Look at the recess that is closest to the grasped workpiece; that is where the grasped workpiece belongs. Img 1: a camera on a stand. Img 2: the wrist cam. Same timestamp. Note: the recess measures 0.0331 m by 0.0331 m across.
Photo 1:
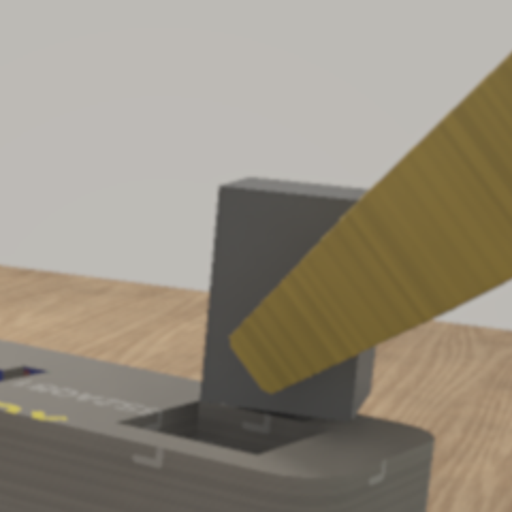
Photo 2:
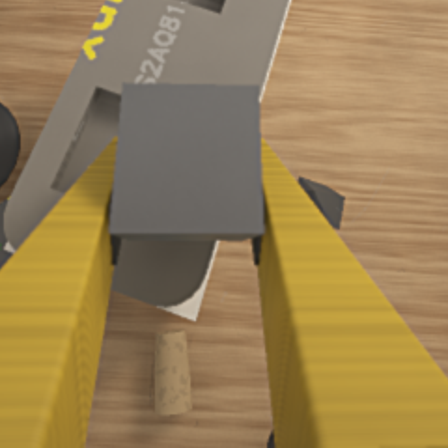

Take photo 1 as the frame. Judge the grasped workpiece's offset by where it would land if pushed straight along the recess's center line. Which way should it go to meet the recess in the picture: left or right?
Left
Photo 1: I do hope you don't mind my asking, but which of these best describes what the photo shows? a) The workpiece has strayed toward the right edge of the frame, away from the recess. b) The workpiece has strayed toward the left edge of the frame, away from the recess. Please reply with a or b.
a
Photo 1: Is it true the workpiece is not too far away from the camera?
No
